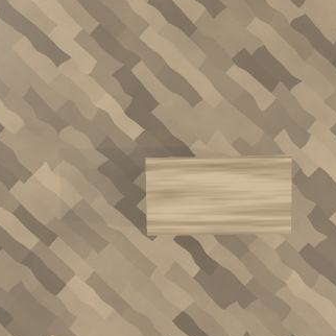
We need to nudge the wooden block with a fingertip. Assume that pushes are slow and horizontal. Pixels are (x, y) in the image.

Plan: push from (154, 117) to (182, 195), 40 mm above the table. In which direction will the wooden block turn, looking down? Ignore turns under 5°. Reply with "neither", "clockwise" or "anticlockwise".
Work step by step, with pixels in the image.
In the image, it goes mostly down.
The center of mass is at (212, 196).
The push's line passes left of the center of mass.
Pushing down, left of the center of mass, turns it counterclockwise.
Answer: anticlockwise
